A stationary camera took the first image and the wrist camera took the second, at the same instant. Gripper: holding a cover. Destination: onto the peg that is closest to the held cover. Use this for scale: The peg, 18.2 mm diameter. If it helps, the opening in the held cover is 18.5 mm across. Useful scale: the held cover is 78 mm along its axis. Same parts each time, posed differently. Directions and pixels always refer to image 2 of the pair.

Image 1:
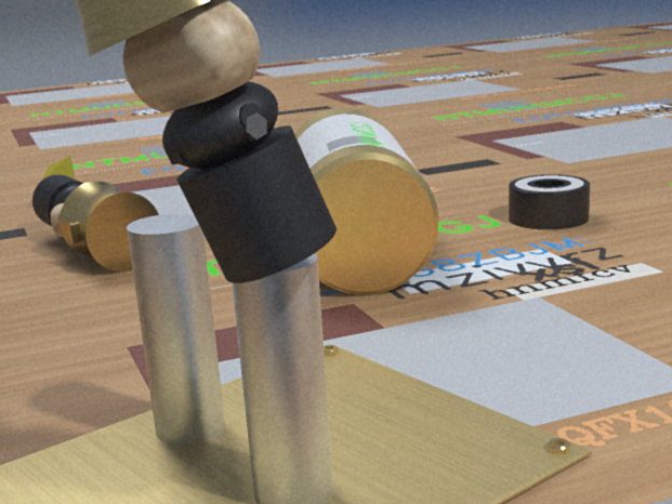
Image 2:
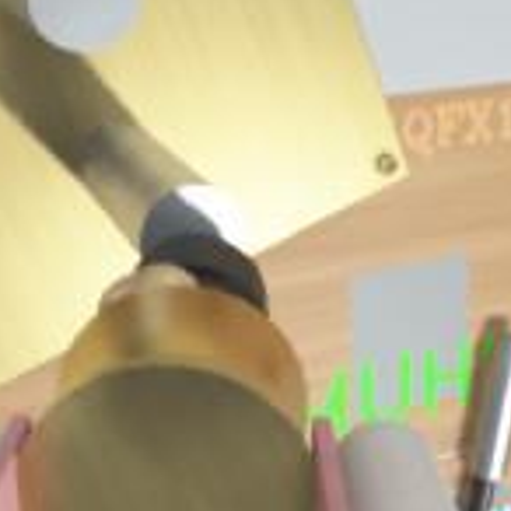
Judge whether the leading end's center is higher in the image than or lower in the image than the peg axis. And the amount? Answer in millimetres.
10 mm lower
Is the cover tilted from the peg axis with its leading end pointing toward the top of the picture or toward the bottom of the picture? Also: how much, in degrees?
6° down
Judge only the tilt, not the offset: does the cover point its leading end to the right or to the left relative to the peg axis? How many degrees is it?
19° right
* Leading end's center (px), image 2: [196, 301]
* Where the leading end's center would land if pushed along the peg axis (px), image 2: [189, 293]

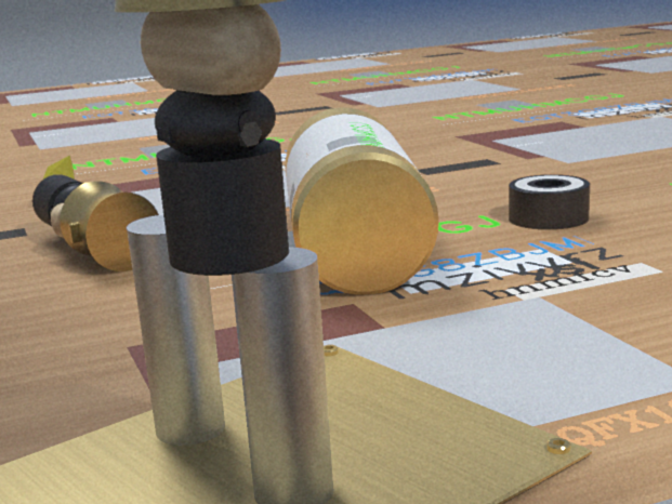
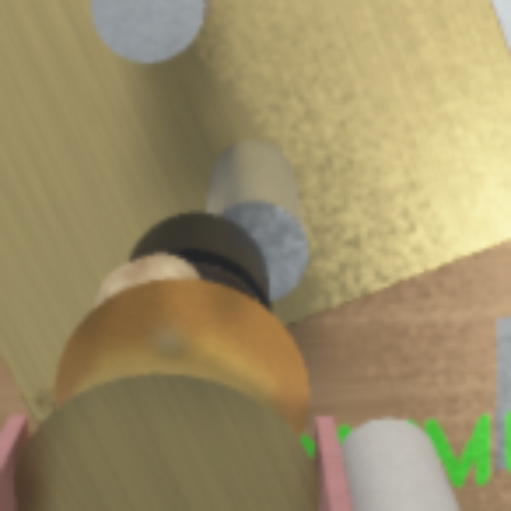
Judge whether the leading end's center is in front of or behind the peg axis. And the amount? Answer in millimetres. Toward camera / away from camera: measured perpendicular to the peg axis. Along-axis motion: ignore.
4 mm behind
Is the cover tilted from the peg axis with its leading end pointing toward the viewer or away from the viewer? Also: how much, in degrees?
0°
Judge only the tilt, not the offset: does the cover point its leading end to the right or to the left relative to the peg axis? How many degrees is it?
0°
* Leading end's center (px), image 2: [197, 281]
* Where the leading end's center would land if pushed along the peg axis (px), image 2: [197, 275]
